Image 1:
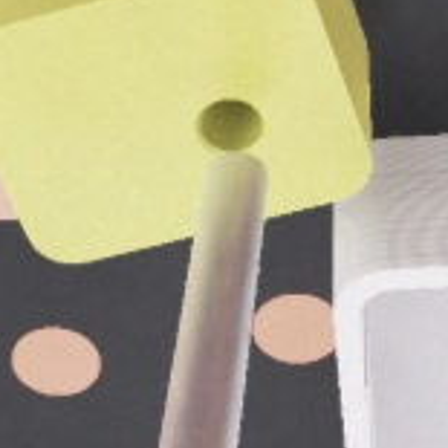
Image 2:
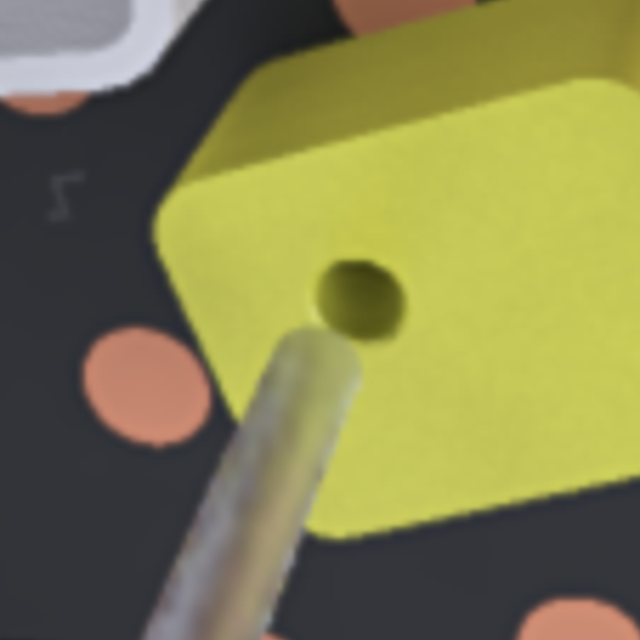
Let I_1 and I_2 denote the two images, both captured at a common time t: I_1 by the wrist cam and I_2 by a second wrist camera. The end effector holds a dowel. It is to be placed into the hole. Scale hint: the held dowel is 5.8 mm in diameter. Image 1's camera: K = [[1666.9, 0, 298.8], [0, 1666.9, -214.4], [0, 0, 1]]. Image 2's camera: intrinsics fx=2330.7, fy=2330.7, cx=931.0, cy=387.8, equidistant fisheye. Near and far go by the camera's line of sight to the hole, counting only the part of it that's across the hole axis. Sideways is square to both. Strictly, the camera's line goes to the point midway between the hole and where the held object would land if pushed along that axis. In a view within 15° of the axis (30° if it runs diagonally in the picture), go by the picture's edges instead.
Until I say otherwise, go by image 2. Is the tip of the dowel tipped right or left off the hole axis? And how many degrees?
Left, 1°
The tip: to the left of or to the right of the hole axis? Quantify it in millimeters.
Left, 0.7 mm
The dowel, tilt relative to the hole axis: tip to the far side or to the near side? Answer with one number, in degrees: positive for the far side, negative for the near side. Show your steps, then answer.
If it were straight, the dowel would be seen about 35° from end-on
It's seen about 30° from end-on
Its rear end leans 35 - 30 = 5° to the near side, so its tip points to the far side
Answer: 5
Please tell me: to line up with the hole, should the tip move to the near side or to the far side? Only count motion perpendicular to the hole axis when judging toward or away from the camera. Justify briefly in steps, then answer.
Image 2: tip at [316, 367], hole at [357, 303]
Image 1: tip at [237, 176], hole at [231, 128]
Let g be the gap along the axis, d the offset away from image 2's camera, and s the offset to the right in image 2
s ≈ -0.7 mm
In image 2 it looks 4.7 mm out along the axis: 0.54 g + 0.84 d = 4.7
In image 1 it looks 4.2 mm out along the axis: 0.6 g - 0.75 d - 0.29 s = 4.2
Solving: g = 7.6 mm, d = 0.7 mm
Answer: Near side
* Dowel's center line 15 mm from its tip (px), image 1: [219, 298]
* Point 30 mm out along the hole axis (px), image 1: [211, 359]
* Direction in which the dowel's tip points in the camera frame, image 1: [0.06, -0.47, 0.88]
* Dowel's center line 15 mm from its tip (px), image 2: [264, 489]
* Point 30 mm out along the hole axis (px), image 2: [234, 574]
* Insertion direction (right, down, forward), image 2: [0.02, -0.52, 0.85]
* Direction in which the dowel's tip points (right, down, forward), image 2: [-0.03, -0.47, 0.88]
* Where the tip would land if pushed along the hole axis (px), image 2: [344, 307]
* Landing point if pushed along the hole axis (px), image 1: [241, 125]
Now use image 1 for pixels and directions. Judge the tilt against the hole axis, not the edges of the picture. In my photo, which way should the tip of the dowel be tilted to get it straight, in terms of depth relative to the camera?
Away from the camera
